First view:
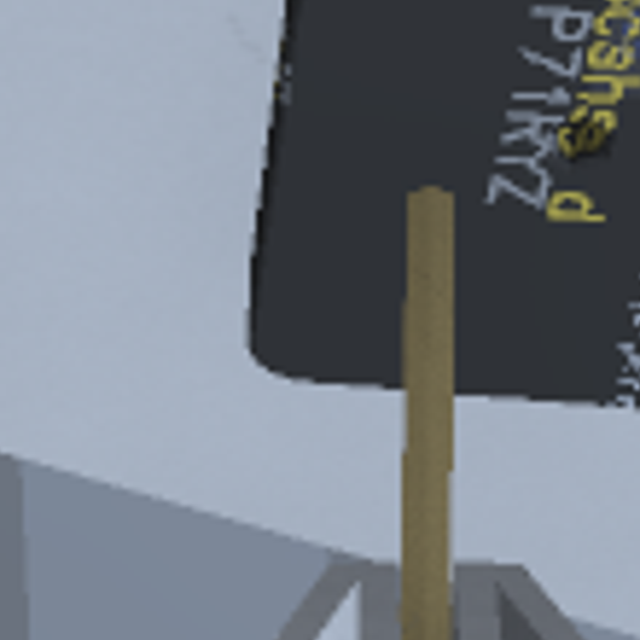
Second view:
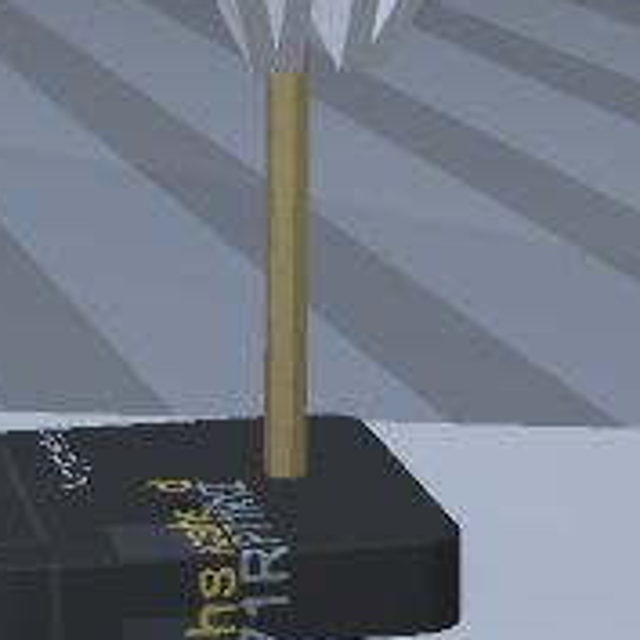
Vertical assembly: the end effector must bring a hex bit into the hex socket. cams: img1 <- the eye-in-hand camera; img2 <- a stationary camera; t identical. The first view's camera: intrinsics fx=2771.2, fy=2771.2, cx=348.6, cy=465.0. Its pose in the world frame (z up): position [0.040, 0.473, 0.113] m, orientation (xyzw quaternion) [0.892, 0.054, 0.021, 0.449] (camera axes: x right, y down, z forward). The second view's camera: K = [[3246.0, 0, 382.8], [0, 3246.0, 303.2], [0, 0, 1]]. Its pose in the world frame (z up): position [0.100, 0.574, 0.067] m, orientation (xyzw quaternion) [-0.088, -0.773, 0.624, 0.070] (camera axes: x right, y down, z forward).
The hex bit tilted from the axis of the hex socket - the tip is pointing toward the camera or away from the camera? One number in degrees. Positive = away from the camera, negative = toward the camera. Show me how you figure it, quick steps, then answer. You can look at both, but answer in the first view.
Tip at [430, 201]
20 mm back along its center line: [427, 485]
If it were straight, that would be at [433, 485]
The difference has a component of 0.2 px toward the camera
At about 11.27 px/mm, that's 0.2 / 11.27 = 0.0 mm
Its tail end leans asin(0.0 / 20) = 0° that way
=> 0

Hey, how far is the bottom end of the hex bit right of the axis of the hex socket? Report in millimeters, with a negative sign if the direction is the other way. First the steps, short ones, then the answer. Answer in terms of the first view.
Tip at [430, 201], hex socket at [577, 144]
Gap along the axis ≈ 0.2 mm
Pushed straight in, it lands at [430, 199]
Its miss has a component of 147.9 px left
Scale that way ≈ 17.83 px/mm
Offset = 147.9 / 17.83 = 8.3 mm
=> -8.3

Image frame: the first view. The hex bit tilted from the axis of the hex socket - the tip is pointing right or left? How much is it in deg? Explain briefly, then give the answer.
Tip at [430, 201]
20 mm back along its center line: [427, 485]
If it were straight, that would be at [433, 485]
The difference has a component of 6.1 px left
At about 19.04 px/mm, that's 6.1 / 19.04 = 0.3 mm
Its tail end leans asin(0.3 / 20) = 1° that way, so its tip points right
=> 1 degree right

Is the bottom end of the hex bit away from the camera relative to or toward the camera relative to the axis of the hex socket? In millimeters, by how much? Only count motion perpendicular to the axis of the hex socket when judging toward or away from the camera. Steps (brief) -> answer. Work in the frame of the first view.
The first view: tip at [430, 201], hex socket at [577, 144]
The second view: tip at [284, 475], hex socket at [194, 504]
Let g be the gap along the axis, d the offset away from the first view's camera, and s the offset to the right in the first view
s ≈ -8.3 mm
In the first view it looks 2.7 mm out along the axis: 0.73 g + 0.68 d + 0.03 s = 2.7
In the second view it looks 2.0 mm out along the axis: 0.96 g + 0.25 d - 0.09 s = 2.0
Solving: g = 0.2 mm, d = 4.1 mm
=> 4.1 mm away

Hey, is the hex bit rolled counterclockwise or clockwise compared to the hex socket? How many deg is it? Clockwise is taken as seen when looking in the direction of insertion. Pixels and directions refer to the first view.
Unclear from this view: probably between 22 degrees clockwise and 15 degrees counterclockwise. I'd look again from closer, or from another side.
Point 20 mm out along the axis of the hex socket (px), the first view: [591, 431]
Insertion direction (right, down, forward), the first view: [0.01, -0.80, 0.60]
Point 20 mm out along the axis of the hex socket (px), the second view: [190, 217]
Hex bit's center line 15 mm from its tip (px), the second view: [286, 266]
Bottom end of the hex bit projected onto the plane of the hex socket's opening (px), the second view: [284, 477]

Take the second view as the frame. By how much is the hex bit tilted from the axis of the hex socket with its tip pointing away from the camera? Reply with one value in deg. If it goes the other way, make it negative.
0

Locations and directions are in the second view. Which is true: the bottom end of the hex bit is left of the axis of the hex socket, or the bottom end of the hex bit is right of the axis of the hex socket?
Right

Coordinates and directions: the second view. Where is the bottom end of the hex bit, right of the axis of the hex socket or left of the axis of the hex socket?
Right
